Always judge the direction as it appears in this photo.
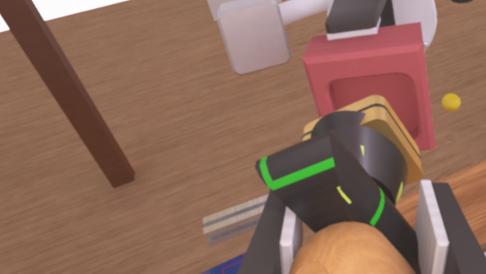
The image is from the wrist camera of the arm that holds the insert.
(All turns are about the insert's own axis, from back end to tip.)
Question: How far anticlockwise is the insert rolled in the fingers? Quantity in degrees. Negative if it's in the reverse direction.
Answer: 32
